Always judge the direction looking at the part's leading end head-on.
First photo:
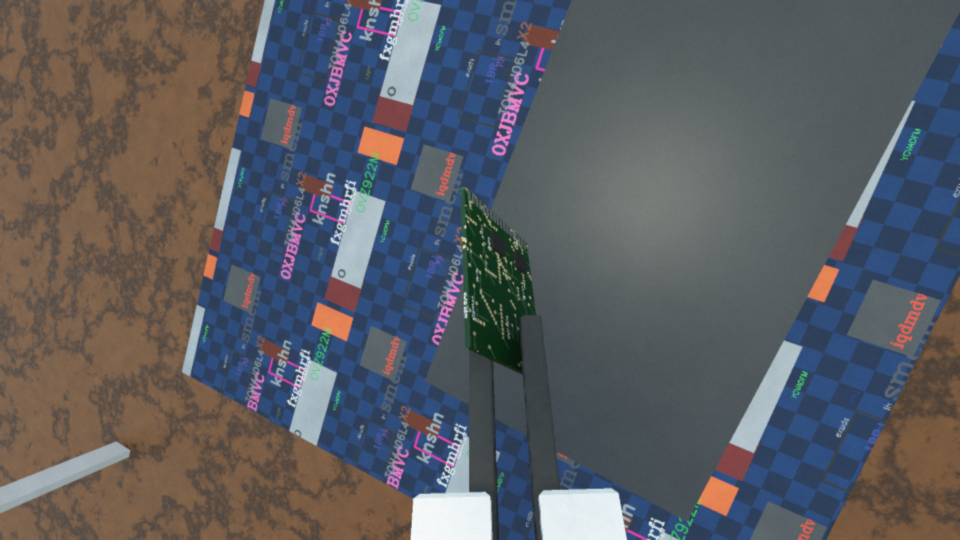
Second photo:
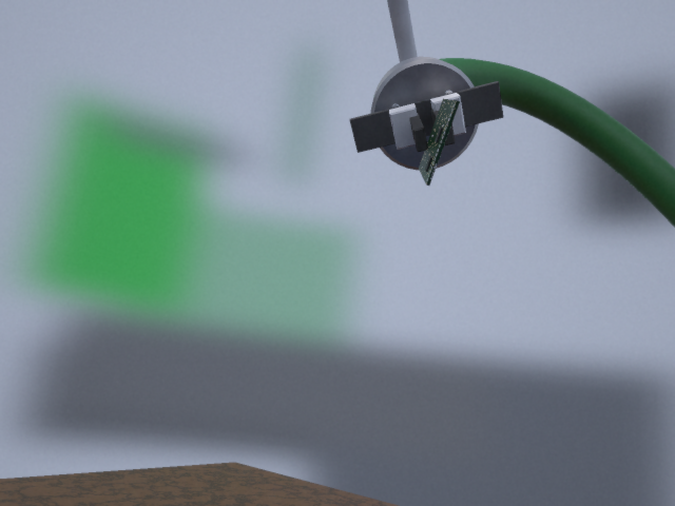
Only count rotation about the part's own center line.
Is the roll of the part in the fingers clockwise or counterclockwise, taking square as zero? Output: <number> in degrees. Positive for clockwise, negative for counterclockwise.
31
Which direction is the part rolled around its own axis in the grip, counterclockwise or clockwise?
clockwise
